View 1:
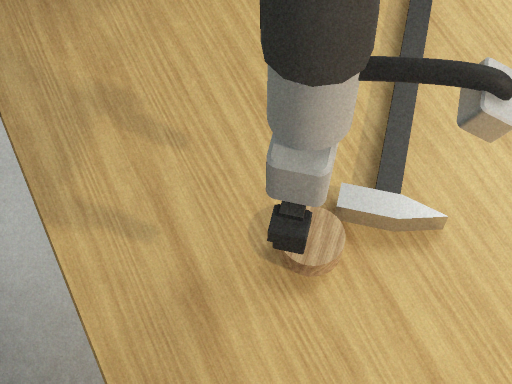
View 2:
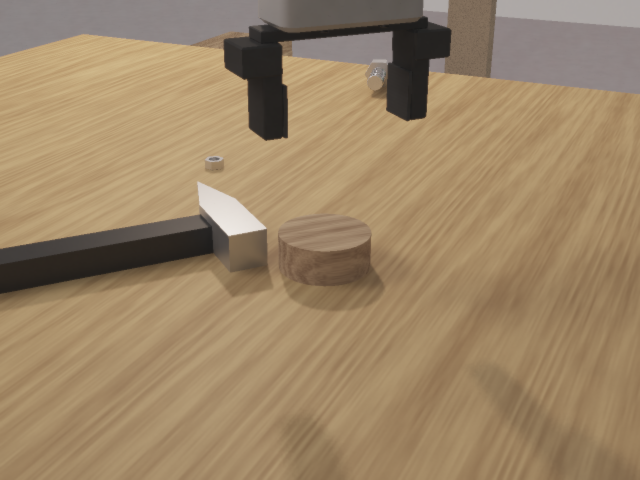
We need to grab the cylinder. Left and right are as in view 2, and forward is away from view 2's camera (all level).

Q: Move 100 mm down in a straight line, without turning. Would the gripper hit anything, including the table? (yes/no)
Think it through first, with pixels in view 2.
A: Path of the gripper's tip: (339, 124) to (337, 289)
Height above the table: 89 mm to -11 mm
After 90 mm, a finger hits the table at (381, 254).
Answer: yes
